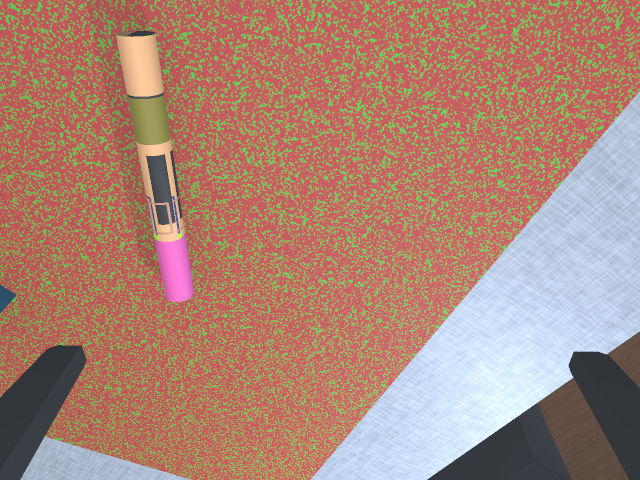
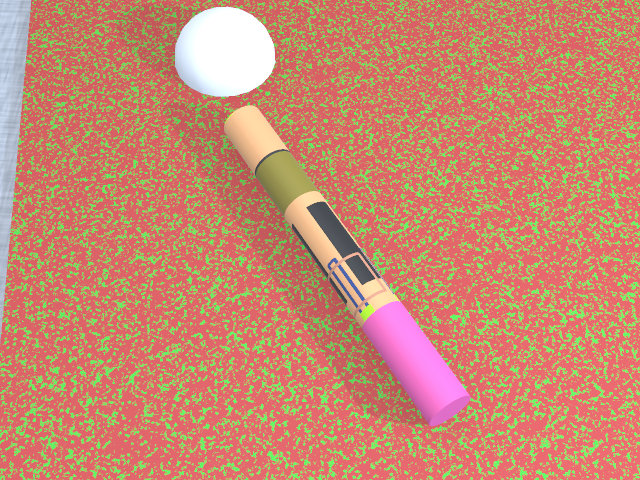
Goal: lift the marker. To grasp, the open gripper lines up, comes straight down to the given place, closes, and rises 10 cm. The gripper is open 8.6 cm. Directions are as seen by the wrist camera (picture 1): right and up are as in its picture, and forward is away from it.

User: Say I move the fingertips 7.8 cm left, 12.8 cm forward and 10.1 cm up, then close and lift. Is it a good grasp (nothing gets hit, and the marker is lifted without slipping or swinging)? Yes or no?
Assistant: Yes

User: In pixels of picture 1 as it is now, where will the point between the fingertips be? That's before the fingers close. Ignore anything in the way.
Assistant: (145, 58)

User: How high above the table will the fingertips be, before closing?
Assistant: 0.6 cm

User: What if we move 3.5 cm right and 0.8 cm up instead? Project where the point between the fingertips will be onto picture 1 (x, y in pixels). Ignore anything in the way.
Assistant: (522, 310)

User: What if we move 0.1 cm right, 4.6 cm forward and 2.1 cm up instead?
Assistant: (326, 236)

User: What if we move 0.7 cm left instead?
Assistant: (285, 355)

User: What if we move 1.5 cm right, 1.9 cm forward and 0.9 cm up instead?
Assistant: (393, 292)

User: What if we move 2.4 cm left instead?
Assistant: (187, 355)

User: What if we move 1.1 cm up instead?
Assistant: (325, 291)

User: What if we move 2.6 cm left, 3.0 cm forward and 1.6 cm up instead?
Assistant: (216, 257)
